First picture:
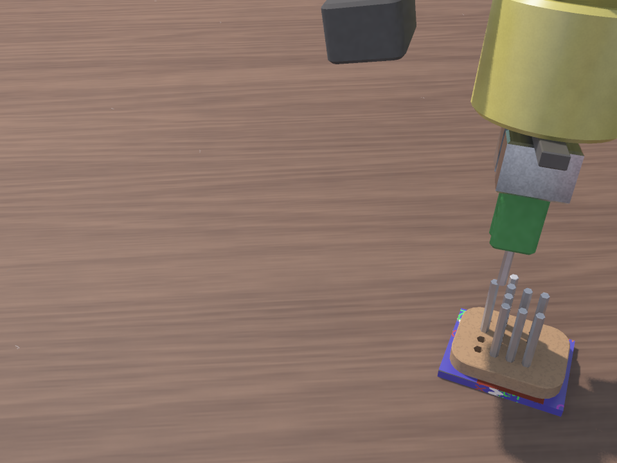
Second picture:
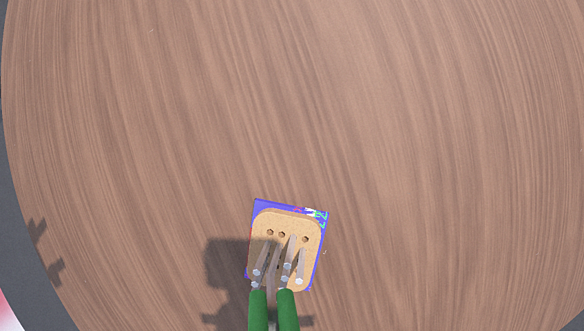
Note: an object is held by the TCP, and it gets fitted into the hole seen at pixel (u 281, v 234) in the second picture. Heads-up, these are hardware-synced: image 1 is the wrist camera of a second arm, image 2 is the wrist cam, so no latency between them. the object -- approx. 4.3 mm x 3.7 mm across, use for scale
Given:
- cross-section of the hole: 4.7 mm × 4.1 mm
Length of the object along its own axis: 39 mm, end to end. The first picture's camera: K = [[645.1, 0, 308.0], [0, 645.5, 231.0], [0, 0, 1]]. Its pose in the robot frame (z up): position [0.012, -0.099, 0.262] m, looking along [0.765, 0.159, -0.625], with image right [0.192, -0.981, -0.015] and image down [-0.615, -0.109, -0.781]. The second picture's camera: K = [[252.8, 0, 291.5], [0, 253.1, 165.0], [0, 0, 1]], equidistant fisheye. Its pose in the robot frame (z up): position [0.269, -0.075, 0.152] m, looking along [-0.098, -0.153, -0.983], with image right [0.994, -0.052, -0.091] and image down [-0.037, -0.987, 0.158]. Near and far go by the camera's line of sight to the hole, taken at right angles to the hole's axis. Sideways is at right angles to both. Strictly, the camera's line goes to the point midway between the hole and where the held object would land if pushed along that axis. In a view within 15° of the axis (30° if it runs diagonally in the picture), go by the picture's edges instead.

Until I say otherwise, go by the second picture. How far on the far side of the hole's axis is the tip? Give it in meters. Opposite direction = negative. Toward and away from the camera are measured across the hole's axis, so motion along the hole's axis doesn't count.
0.0031

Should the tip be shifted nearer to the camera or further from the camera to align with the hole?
nearer

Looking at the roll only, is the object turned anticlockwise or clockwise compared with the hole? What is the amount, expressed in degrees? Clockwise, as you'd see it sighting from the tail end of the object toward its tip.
Hard to tell from this view: probably between 3° clockwise and 30° anticlockwise. I'd look again from closer, or from another side.
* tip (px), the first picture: [500, 284]
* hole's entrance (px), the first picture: [481, 339]
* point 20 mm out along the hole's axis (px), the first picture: [487, 311]
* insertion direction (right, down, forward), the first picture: [0.01, 0.78, 0.62]
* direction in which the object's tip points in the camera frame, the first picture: [-0.09, 0.88, 0.47]
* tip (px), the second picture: [270, 274]
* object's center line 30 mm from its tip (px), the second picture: [273, 321]
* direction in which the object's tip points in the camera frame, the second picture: [-0.11, -0.21, 0.97]
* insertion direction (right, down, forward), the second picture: [0.09, -0.16, 0.98]
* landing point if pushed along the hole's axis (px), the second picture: [281, 239]
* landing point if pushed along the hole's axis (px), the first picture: [487, 341]

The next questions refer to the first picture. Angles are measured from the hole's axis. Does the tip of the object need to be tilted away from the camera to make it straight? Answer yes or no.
yes

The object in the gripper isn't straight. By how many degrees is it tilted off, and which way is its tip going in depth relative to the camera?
12°, tip toward the camera
